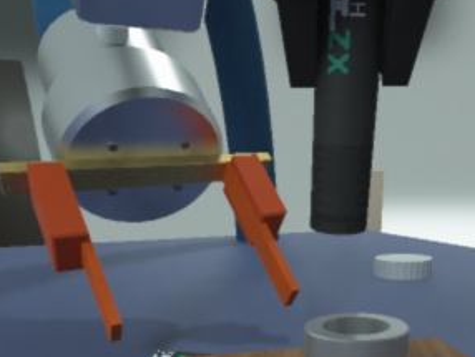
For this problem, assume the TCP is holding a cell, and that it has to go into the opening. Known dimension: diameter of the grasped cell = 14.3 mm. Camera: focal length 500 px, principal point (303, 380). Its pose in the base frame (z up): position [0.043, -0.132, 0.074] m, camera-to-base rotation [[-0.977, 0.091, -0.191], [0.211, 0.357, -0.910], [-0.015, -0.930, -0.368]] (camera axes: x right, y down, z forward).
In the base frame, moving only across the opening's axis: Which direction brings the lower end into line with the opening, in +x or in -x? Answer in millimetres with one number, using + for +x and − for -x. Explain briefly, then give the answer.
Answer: Move right ≈ 4.6 mm, along [-0.96, 0.29, 0.00]
Move away from the camera ≈ -24.5 mm, along [-0.29, -0.96, 0.00]
x: 4.6 × -0.96 + -24.5 × -0.29 = 2.7 mm
Final answer: 2.7
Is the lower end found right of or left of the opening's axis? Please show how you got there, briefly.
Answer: Lower end at (337, 229), opening at (356, 325)
Gap along the axis ≈ 18.3 mm
Pushed straight in, it lands at (337, 300)
Its miss has a component of 19.1 px left
Scale that way ≈ 4.12 px/mm
Offset = 19.1 / 4.12 = 4.6 mm
Final answer: left
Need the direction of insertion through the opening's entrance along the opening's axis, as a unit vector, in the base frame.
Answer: [0.00, 0.00, -1.00]
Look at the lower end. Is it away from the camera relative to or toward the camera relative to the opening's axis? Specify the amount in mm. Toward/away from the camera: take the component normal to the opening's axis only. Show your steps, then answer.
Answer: Lower end at (337, 229), opening at (356, 325)
Gap along the axis ≈ 18.3 mm
Pushed straight in, it lands at (337, 300)
Its miss has a component of 24.3 px away from the camera
Scale that way ≈ 0.99 px/mm
Offset = 24.3 / 0.99 = 24.5 mm
Final answer: away, 24.5 mm
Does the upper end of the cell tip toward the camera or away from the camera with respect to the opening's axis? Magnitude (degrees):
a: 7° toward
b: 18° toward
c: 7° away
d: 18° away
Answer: a
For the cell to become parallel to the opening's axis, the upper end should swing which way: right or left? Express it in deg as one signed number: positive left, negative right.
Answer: 3
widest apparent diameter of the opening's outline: 67 px
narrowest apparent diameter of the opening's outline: 18 px
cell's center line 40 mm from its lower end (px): (349, 39)
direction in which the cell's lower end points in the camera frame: [-0.03, 0.88, 0.48]
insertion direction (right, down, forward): [0.01, 0.93, 0.37]
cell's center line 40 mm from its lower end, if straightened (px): (339, 43)
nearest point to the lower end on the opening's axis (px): (358, 239)
